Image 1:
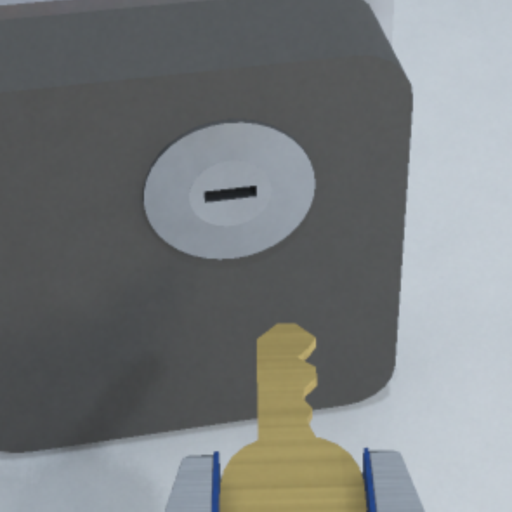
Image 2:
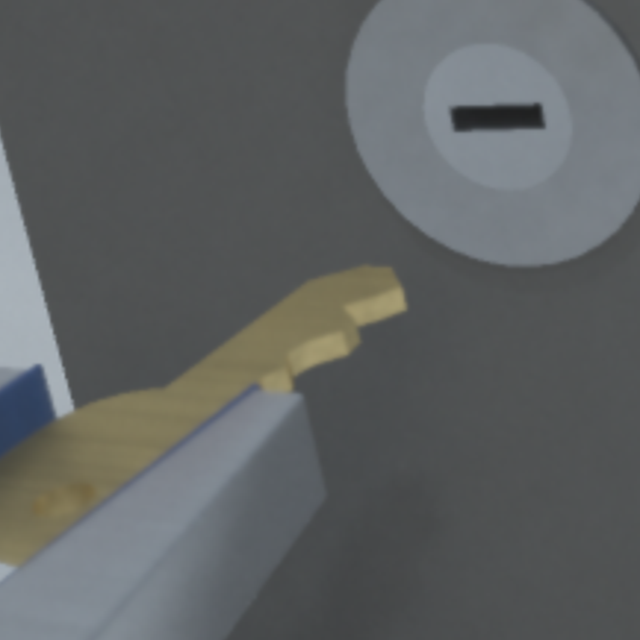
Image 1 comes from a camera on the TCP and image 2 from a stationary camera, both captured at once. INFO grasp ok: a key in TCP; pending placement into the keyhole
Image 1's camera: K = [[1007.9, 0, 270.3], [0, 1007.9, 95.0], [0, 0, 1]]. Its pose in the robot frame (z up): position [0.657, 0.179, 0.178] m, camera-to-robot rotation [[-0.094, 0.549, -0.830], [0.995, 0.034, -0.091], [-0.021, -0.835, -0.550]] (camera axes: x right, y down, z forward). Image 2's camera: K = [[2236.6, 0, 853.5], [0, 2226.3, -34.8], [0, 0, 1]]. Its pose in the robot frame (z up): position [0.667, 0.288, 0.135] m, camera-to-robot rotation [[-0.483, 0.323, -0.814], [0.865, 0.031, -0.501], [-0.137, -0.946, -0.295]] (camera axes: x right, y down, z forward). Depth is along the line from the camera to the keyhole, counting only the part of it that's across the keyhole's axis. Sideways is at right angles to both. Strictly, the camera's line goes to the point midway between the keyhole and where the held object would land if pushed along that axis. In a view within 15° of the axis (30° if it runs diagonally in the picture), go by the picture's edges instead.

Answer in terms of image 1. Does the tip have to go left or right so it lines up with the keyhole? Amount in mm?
4 mm left
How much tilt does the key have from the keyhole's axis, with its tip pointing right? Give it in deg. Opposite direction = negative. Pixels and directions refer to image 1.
8.4
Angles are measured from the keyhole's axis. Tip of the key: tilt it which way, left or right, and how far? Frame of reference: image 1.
8.4° to the left
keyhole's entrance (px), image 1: (230, 193)
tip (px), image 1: (286, 327)
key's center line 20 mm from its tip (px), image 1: (290, 438)
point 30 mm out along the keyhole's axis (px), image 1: (255, 315)
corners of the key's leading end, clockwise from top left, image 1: (277, 323), (294, 323), (294, 332), (277, 332)
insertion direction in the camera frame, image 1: [-0.16, -0.54, 0.83]
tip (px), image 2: (379, 277)
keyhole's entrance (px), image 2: (497, 117)
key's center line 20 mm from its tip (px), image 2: (218, 402)
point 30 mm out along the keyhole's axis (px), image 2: (350, 259)
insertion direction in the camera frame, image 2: [0.25, -0.32, 0.91]
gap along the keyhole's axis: 33 mm
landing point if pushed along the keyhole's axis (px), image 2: (538, 116)
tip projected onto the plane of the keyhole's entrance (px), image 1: (253, 191)
